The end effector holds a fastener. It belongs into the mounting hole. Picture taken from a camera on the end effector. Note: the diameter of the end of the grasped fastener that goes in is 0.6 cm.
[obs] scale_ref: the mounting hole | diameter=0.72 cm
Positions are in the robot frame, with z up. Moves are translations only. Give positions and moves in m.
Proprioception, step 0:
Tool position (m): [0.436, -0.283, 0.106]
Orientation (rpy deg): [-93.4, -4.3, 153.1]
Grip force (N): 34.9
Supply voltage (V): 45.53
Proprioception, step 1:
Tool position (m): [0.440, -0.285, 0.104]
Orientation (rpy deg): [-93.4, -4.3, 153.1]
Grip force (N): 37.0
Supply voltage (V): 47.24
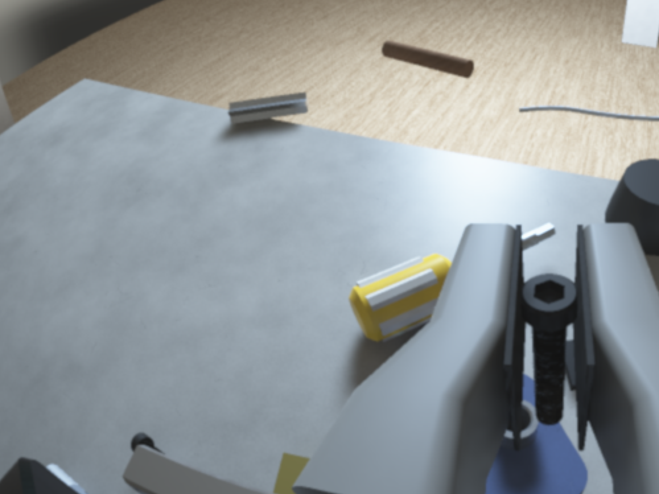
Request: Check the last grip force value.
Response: 37.0 N

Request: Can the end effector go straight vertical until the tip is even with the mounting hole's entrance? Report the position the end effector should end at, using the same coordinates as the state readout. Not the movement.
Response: [0.440, -0.285, 0.094]

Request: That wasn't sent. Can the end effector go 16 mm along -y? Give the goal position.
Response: [0.440, -0.301, 0.104]
